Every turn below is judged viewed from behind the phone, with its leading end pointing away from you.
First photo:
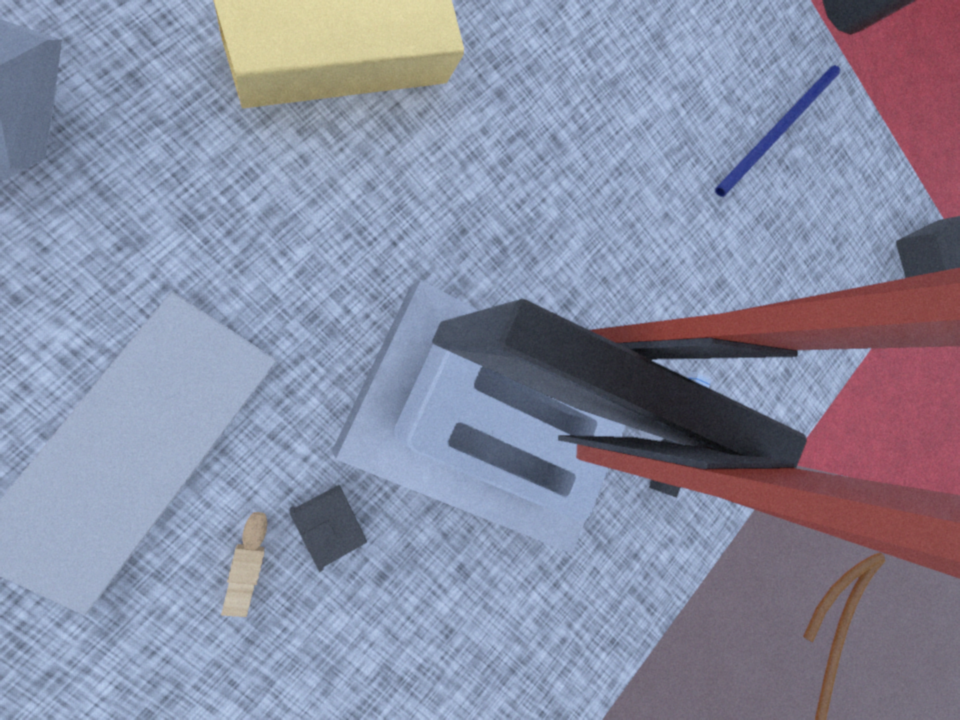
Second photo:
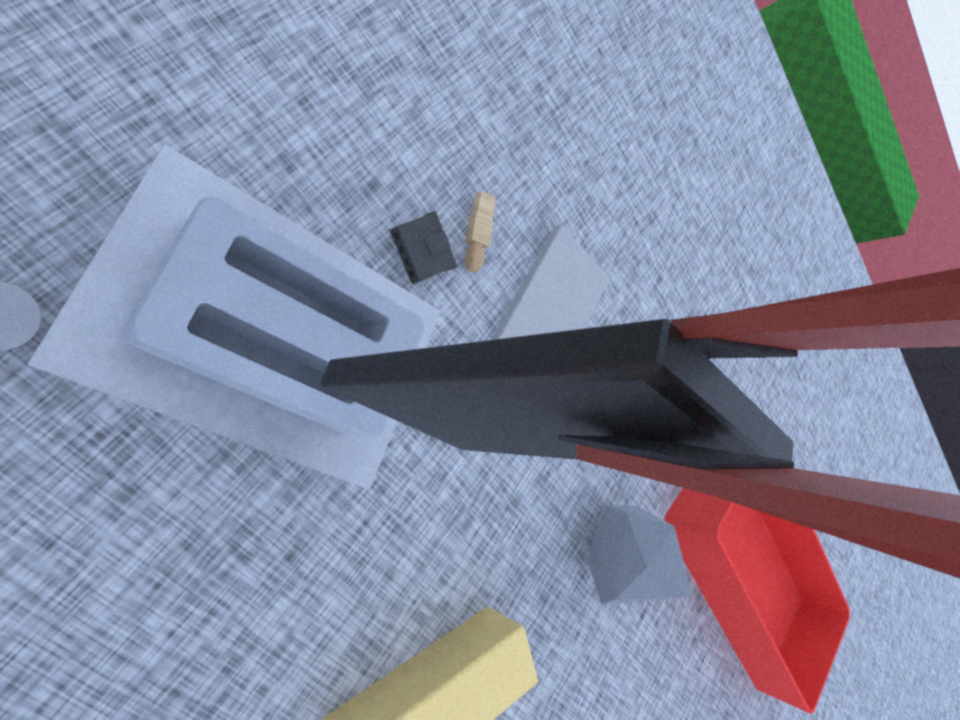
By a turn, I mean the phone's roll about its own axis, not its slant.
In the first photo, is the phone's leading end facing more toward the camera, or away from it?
away

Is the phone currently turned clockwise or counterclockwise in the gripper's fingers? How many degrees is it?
20° clockwise
